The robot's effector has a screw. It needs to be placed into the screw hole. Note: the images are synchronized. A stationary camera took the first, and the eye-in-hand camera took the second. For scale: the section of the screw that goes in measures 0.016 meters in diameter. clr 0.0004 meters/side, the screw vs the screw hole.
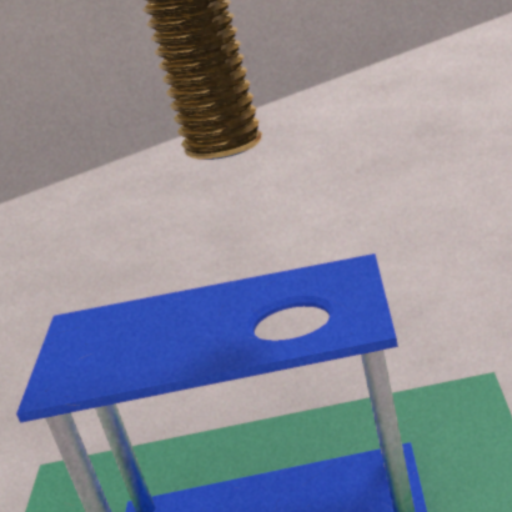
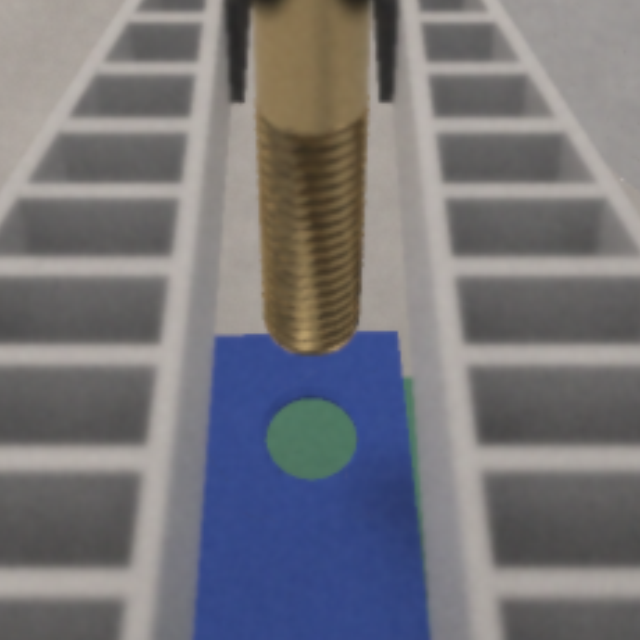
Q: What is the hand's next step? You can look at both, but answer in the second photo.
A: Move the screw 4.5 mm farther from the camera. Then push it straight in.
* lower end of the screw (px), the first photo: (223, 146)
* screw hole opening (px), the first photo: (290, 317)
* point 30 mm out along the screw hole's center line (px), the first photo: (258, 189)
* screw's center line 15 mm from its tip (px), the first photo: (204, 70)
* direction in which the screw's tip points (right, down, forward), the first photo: [0.13, 0.84, 0.52]
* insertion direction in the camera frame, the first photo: [0.13, 0.84, 0.52]
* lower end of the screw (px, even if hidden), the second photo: (311, 316)
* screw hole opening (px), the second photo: (311, 432)
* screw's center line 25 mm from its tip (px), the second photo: (311, 212)
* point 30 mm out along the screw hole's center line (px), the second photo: (311, 332)
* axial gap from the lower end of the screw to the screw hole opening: 40.2 mm
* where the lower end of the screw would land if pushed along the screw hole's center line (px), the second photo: (311, 455)
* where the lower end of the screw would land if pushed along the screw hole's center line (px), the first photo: (269, 320)
